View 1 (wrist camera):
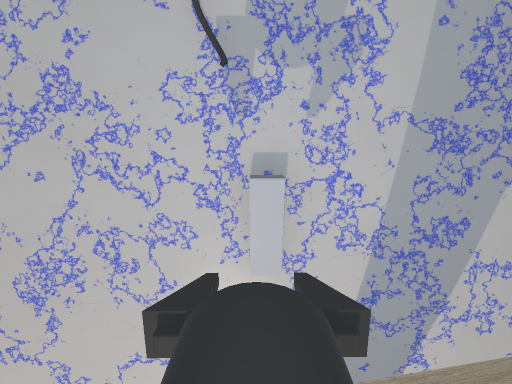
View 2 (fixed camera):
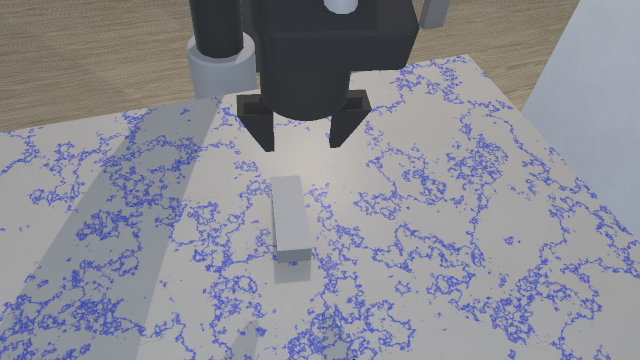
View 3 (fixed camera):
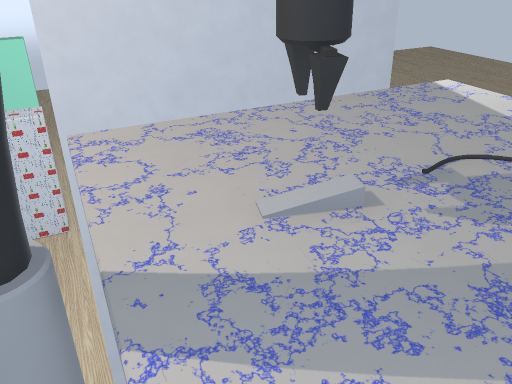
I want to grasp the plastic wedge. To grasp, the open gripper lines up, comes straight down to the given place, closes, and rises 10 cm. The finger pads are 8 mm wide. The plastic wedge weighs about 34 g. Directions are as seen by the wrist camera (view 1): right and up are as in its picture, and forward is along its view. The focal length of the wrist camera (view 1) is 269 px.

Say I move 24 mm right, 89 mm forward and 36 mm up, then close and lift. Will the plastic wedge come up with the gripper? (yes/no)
no

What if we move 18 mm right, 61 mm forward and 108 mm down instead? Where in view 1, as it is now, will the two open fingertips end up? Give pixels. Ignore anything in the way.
(250, 383) and (305, 383)

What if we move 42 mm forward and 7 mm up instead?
(226, 252) and (286, 252)

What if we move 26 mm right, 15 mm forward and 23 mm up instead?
(260, 236) and (329, 236)

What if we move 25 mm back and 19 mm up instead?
(212, 257) and (300, 256)
